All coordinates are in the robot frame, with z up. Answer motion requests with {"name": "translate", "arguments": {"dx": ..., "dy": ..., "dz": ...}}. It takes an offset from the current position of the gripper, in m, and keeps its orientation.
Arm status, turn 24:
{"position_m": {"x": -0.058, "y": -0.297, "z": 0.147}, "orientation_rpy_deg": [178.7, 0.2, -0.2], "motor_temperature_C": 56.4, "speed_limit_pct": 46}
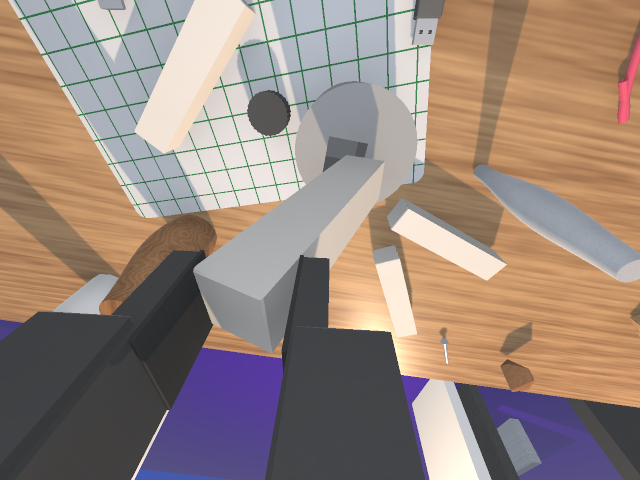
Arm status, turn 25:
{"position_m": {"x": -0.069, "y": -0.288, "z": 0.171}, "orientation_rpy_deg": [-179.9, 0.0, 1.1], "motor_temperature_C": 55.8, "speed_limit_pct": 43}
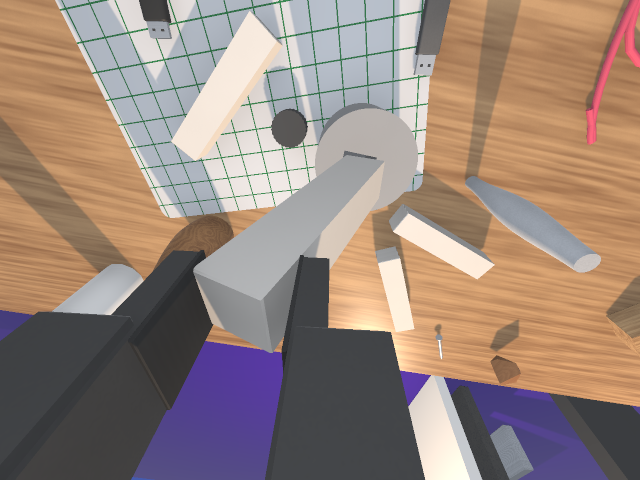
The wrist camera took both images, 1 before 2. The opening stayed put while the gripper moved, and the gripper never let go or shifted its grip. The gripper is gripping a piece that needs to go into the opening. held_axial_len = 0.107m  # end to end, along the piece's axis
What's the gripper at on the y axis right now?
-0.288 m

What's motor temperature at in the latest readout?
55.8 C
